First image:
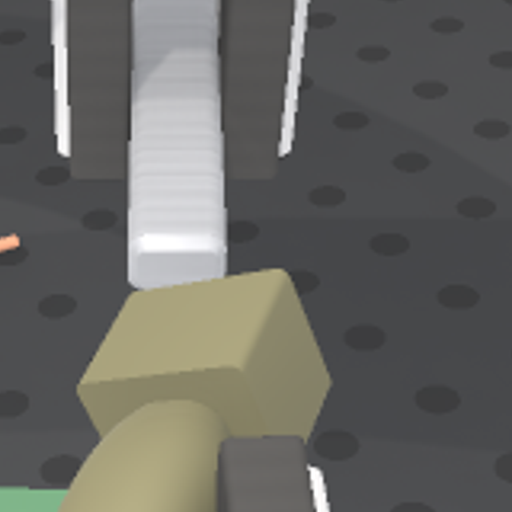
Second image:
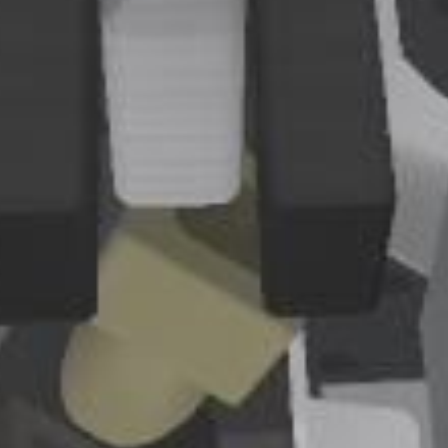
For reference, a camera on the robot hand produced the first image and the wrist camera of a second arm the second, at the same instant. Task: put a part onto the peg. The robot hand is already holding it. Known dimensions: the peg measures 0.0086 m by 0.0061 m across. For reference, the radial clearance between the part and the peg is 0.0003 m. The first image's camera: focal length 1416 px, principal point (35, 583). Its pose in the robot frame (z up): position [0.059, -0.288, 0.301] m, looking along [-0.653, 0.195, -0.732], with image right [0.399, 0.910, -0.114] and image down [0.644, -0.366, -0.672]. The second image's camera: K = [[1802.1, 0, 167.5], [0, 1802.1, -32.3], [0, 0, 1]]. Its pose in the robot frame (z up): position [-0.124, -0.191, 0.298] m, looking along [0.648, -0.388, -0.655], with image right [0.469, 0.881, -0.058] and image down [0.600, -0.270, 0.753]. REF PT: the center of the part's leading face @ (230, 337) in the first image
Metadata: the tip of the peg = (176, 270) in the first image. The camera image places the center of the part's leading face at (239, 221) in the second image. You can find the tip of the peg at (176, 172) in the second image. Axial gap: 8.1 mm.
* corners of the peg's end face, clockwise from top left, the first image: (138, 250), (216, 250), (214, 289), (137, 289)
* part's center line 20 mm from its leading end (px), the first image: (149, 502)
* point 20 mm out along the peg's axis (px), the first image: (178, 437)
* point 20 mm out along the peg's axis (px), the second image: (180, 301)
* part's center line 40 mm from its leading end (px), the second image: (83, 439)
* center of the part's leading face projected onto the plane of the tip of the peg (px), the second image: (241, 165)
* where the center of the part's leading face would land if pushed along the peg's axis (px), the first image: (227, 274)

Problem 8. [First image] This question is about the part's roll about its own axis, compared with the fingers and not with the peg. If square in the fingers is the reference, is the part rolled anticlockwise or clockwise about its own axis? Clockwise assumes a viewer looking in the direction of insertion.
anticlockwise

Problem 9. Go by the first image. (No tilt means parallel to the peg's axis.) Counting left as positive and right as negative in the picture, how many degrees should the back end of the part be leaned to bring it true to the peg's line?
-19°

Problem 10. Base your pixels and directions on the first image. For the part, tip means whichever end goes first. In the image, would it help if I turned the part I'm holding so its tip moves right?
No

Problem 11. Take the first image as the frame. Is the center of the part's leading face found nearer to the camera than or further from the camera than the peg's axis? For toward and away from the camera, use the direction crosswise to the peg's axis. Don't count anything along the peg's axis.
further

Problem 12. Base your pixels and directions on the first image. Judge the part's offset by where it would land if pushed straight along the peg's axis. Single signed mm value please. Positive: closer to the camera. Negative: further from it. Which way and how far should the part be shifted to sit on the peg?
0.8

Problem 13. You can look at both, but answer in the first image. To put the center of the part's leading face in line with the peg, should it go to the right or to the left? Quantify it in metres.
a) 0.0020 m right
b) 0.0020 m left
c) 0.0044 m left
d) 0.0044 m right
c

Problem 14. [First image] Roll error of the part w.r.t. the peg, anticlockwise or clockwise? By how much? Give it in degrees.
anticlockwise, 25°

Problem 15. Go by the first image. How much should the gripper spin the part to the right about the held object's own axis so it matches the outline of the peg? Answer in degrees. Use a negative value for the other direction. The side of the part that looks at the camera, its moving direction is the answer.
25

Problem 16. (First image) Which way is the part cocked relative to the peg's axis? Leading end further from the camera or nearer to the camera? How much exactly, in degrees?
further, 3°

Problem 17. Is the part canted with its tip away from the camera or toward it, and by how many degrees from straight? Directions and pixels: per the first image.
Tip away from the camera, 3°

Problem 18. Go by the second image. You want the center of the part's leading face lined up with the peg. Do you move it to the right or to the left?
left

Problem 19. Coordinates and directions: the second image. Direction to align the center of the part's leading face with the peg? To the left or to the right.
left
